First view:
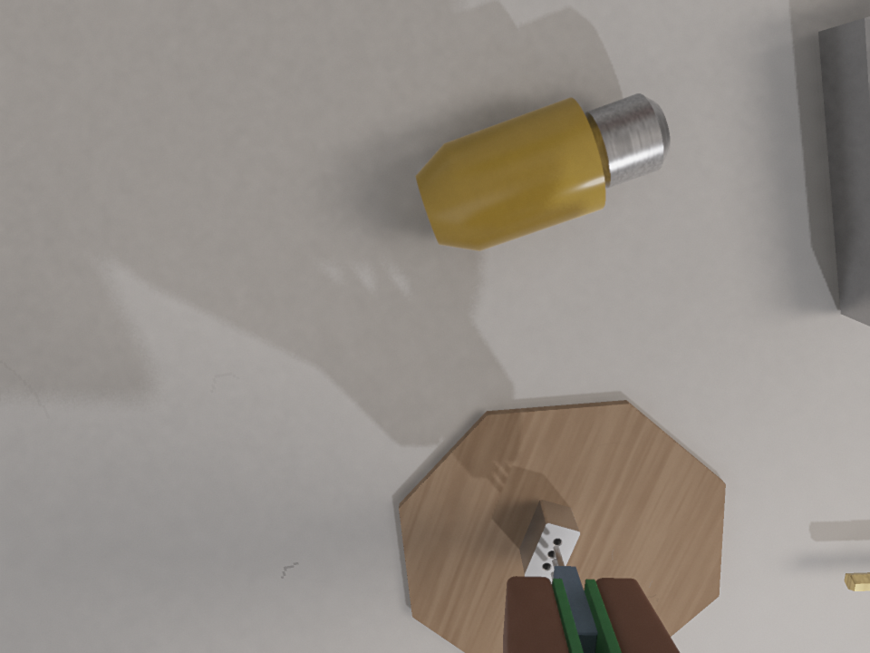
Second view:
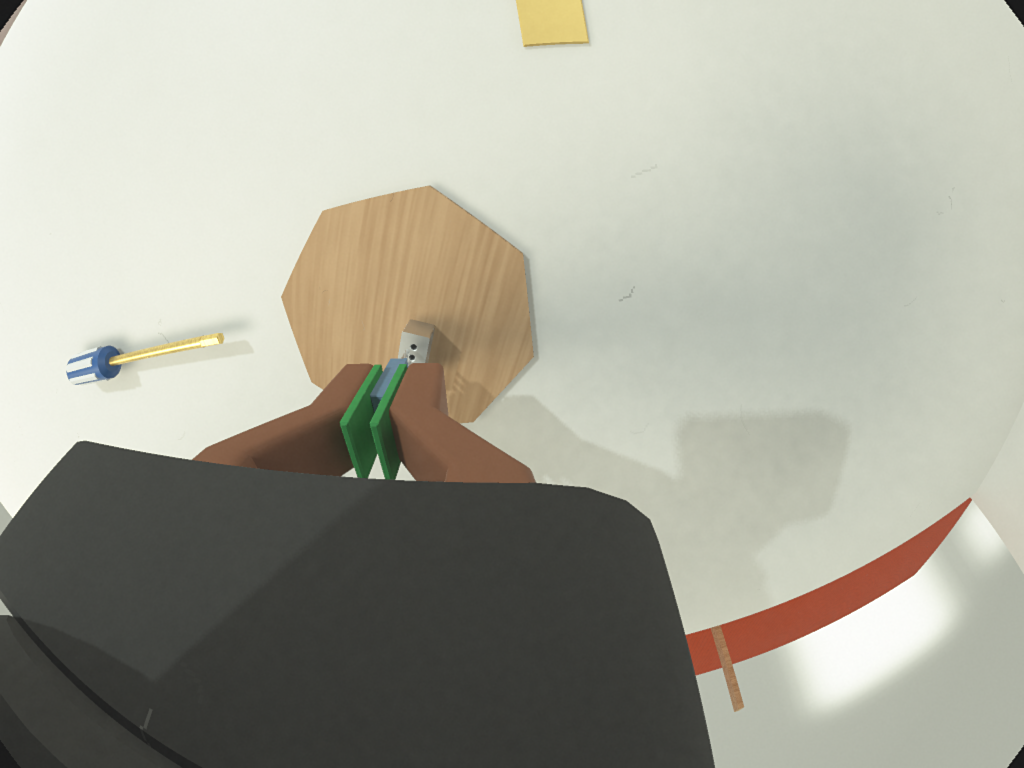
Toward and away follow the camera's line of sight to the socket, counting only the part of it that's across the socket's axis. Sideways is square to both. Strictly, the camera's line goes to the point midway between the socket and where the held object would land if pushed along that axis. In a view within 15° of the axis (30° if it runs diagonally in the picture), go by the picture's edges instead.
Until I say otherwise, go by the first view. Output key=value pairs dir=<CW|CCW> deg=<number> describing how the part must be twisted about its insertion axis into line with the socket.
dir=CW deg=16

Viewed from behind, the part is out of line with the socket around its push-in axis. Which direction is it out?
Counterclockwise
